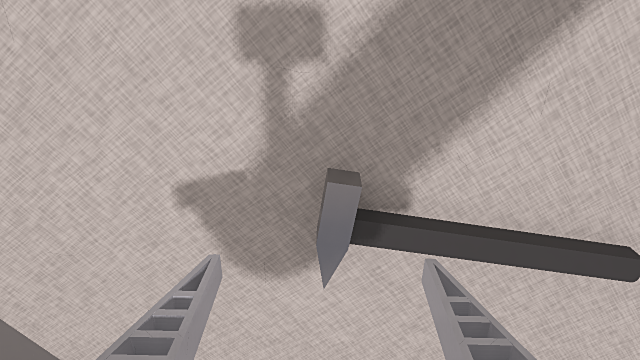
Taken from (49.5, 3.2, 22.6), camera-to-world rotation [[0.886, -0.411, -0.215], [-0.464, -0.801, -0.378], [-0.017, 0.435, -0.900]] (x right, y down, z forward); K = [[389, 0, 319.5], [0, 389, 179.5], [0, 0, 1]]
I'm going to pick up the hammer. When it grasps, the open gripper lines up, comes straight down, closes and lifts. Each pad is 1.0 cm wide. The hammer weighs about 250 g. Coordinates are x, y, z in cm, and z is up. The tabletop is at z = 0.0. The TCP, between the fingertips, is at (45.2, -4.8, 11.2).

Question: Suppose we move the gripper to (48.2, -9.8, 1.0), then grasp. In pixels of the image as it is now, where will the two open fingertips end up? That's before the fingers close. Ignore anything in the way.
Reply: (343, 202) and (461, 204)

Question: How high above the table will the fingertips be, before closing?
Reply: 1.0 cm

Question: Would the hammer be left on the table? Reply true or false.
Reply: true

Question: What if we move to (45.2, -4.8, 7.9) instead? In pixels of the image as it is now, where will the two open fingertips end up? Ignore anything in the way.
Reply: (239, 219) and (406, 222)

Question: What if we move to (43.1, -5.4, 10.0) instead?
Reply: (192, 276) and (373, 280)

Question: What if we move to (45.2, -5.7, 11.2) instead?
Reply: (234, 282) and (431, 286)

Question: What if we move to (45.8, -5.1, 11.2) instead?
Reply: (239, 265) and (441, 269)

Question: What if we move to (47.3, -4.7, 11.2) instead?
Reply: (266, 241) and (476, 245)

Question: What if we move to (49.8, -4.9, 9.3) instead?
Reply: (333, 192) and (525, 196)

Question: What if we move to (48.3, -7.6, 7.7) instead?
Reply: (330, 236) and (493, 239)

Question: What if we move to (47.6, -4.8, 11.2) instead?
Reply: (276, 241) and (486, 245)
